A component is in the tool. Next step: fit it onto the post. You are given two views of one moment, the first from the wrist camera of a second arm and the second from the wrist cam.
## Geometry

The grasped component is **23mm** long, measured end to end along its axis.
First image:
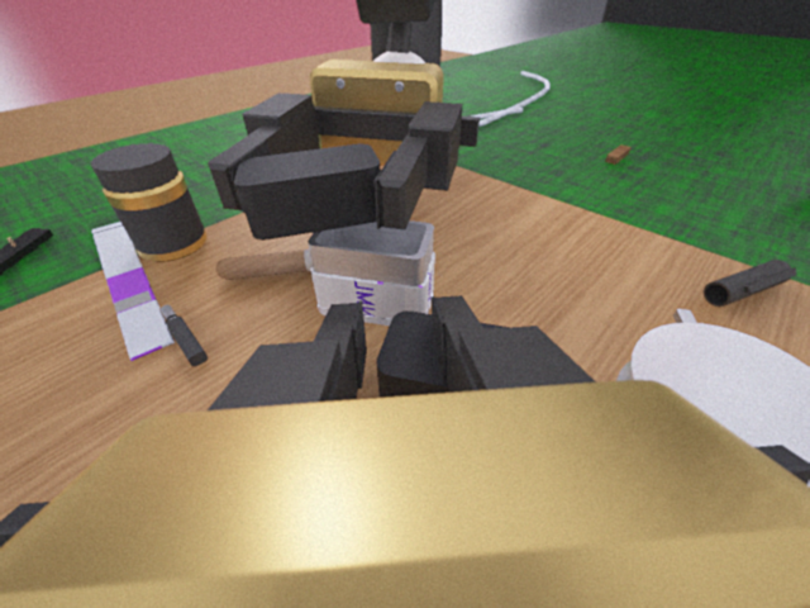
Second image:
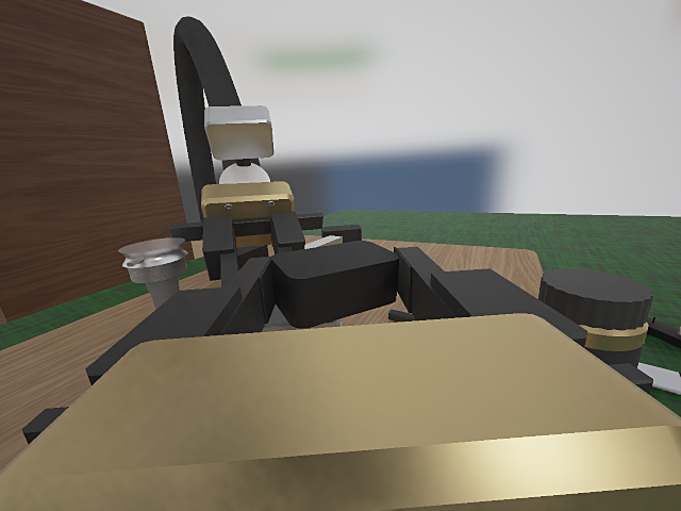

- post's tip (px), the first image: (372, 233)
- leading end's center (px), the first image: (318, 214)
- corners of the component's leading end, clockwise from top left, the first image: (256, 209), (374, 191), (388, 220), (251, 243)
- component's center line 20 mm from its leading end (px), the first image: (309, 169)
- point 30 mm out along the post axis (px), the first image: (367, 167)
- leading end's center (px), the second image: (335, 299)
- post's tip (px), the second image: (287, 311)
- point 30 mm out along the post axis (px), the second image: (280, 255)
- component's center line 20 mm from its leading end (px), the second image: (336, 262)
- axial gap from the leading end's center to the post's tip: 5.5 mm
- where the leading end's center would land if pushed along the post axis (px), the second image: (336, 309)
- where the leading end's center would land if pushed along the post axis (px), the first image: (320, 225)
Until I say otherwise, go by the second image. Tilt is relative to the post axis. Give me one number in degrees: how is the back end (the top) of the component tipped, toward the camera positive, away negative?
+3°
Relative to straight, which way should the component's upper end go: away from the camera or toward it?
Its upper end should go away from the camera.
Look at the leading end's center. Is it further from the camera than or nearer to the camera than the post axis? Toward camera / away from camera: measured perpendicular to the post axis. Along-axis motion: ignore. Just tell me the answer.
nearer
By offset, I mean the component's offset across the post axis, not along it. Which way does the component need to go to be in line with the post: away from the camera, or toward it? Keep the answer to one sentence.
It needs to go away from the camera.
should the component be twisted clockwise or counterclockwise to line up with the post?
clockwise
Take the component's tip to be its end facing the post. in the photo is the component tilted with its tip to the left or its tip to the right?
left
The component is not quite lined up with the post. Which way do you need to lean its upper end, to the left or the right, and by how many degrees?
To the left, 4°
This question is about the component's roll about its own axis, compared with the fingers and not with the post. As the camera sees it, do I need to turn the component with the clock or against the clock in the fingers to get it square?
with
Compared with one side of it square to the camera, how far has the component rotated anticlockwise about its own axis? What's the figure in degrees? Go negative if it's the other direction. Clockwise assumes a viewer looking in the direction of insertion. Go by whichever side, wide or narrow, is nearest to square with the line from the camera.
28
